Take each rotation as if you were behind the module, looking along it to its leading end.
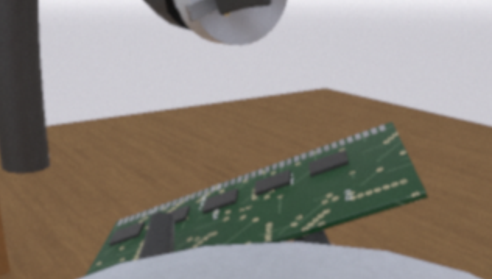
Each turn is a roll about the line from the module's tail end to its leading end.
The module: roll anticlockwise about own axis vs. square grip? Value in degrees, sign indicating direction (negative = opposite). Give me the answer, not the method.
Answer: +26.0
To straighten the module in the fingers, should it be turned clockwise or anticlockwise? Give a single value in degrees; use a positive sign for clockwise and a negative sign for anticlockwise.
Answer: +26.0
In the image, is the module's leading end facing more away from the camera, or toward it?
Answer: away
